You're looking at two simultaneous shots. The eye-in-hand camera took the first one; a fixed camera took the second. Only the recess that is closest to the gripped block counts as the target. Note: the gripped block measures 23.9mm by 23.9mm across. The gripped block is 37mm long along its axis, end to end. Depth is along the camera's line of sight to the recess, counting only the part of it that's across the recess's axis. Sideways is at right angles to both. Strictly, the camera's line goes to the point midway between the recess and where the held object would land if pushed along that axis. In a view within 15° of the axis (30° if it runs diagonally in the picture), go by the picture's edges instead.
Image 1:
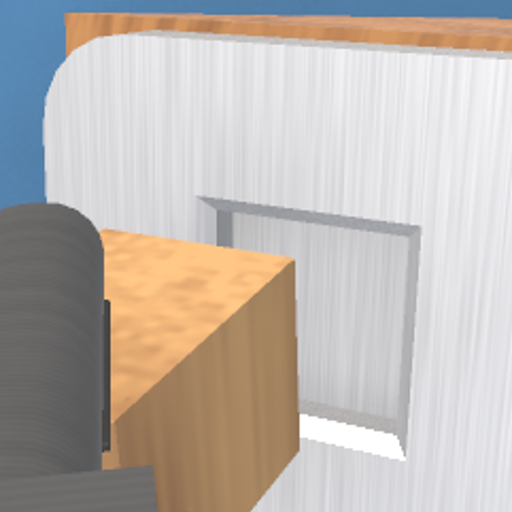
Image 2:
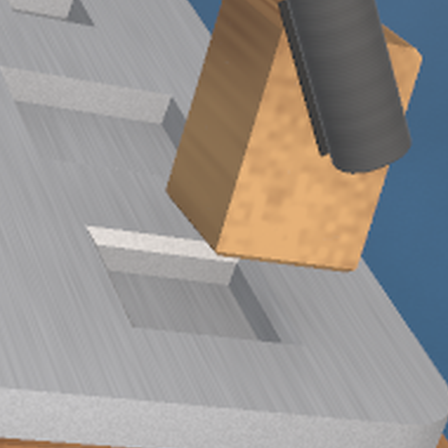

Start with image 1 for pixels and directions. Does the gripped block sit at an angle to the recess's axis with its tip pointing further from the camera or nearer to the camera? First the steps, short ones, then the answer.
Tip at [206, 335]
10 mm back along its center line: [161, 375]
If it were straight, that would be at [161, 363]
The difference has a component of 6.5 px further from the camera
At about 7.38 px/mm, that's 6.5 / 7.38 = 0.9 mm
Its back end leans asin(0.9 / 10) = 5° that way, so its tip points nearer to the camera
=> nearer

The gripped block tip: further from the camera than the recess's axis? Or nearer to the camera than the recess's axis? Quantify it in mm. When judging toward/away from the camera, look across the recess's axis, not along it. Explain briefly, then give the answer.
Image 1: tip at [206, 335], recess at [298, 326]
Image 2: tip at [257, 235], recess at [193, 284]
Let g be the gap along the axis, d the offset away from image 1's camera, and s the offset downward in image 1
s ≈ -5.2 mm
In image 1 it looks 9.2 mm out along the axis: 0.51 g + 0.86 d + 0.03 s = 9.2
In image 2 it looks 10.4 mm out along the axis: 0.89 g + 0.41 d + 0.17 s = 10.4
Solving: g = 10.5 mm, d = 4.6 mm
=> further, 4.6 mm

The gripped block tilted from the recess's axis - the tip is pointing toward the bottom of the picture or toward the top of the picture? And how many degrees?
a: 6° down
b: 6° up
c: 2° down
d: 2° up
b
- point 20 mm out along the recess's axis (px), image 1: [220, 383]
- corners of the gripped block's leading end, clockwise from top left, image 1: [116, 234], [290, 261], [295, 436], [133, 398]
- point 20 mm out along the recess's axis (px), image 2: [235, 173]
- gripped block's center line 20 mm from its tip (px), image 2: [294, 115]
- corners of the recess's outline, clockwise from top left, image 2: [100, 233], [240, 252], [289, 337], [140, 320]
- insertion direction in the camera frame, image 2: [-0.35, 0.91, 0.23]
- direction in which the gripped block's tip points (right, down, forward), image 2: [-0.29, 0.95, 0.11]
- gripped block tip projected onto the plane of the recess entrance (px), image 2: [235, 293]
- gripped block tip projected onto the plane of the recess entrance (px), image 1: [247, 309]

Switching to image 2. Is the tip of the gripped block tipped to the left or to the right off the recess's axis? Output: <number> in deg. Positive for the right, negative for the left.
4
